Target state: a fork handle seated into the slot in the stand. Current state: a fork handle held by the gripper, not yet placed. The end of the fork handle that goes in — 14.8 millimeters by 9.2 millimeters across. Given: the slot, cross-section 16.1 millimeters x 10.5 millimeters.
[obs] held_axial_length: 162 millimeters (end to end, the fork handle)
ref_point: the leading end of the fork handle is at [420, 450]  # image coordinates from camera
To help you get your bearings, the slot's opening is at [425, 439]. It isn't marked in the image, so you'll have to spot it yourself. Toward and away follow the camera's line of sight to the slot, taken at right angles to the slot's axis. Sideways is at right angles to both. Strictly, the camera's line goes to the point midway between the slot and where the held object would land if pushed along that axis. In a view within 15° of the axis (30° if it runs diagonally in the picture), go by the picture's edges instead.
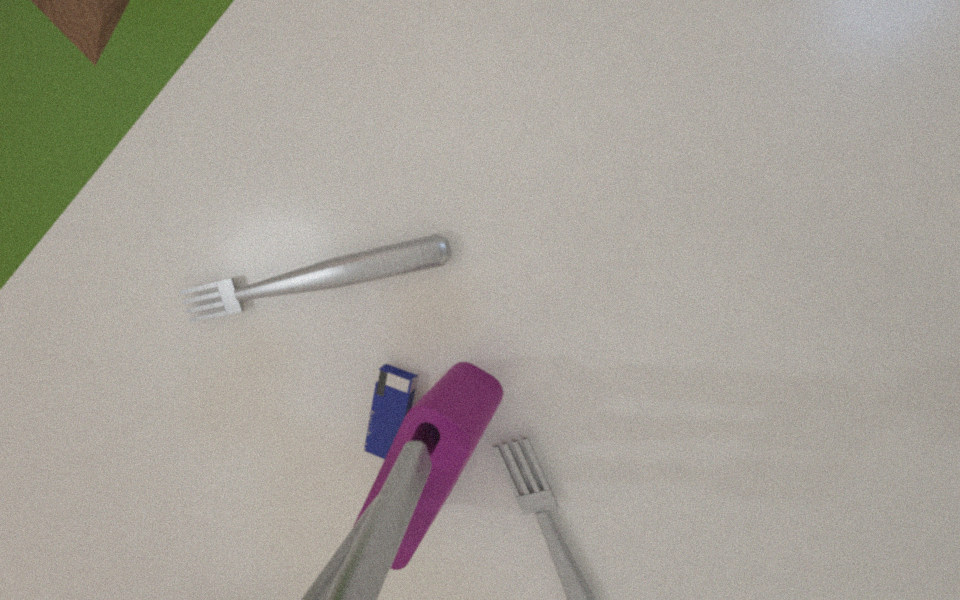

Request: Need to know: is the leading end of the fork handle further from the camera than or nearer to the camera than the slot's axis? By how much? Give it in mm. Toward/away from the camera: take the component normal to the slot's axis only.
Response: 4 mm nearer
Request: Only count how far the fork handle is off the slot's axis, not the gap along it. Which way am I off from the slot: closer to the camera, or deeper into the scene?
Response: Closer to the camera.
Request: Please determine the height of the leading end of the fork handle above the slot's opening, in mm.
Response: 13
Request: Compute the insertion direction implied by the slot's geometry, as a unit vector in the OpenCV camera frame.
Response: [0.30, -0.25, 0.92]
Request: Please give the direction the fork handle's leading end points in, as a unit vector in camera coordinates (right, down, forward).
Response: [0.18, -0.36, 0.92]
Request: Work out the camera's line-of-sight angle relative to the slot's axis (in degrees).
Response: 38
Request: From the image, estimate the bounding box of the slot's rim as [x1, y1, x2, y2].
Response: [410, 422, 440, 456]
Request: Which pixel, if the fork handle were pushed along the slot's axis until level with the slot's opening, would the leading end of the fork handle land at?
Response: [433, 434]
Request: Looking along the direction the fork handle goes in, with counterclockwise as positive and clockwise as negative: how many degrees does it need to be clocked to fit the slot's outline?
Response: -38°
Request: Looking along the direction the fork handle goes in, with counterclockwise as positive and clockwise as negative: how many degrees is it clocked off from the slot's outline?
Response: 38°
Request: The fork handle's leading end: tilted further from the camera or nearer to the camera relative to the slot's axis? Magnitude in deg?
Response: 1° nearer
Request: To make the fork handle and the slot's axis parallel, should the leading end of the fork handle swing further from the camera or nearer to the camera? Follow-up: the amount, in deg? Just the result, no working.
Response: 1° further
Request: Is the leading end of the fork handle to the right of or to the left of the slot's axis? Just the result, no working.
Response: right
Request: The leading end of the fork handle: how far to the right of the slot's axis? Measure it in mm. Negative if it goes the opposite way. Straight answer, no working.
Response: 1
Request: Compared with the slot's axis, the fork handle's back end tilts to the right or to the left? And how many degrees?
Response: 9° right
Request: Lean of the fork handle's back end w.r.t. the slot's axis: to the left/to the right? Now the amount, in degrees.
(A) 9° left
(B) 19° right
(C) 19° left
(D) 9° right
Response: D
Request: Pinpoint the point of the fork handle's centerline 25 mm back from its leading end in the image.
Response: [398, 498]
